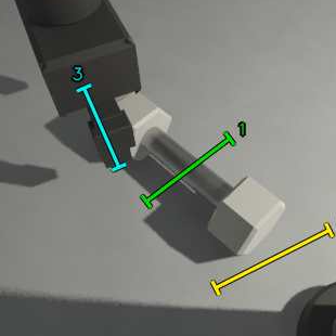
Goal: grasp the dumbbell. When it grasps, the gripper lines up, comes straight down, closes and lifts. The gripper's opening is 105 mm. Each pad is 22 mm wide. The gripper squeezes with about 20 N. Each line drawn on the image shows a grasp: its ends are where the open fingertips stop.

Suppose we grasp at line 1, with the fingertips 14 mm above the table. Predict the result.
It's held firmly, and lifts cleanly.
